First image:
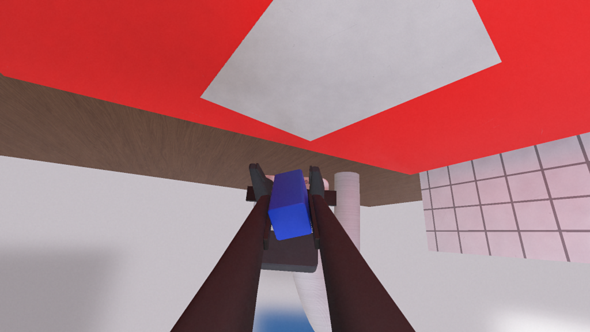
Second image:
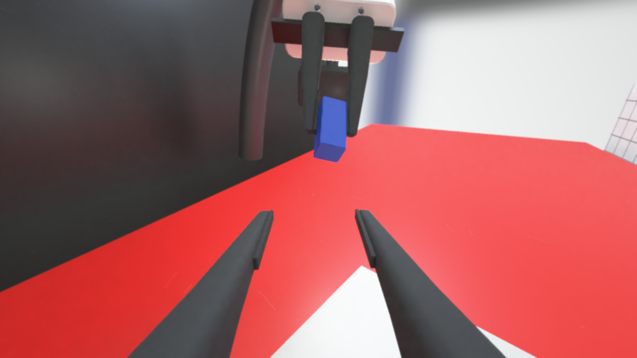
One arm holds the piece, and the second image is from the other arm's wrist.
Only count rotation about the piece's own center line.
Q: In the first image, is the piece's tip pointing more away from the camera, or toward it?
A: Away

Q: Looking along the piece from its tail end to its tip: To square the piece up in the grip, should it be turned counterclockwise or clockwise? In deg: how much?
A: 14 degrees clockwise

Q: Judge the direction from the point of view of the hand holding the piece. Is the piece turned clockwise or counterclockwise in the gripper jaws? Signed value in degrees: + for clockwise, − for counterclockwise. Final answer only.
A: -14
